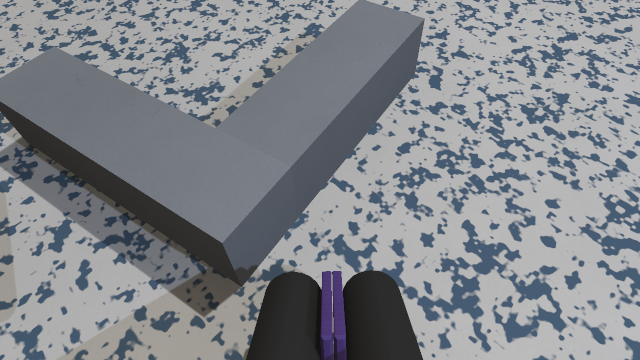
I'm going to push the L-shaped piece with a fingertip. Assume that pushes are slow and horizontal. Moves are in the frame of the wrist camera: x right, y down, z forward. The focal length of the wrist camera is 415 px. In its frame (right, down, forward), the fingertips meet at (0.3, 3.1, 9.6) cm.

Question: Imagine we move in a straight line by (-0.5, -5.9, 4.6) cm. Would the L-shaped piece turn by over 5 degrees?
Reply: Yes.
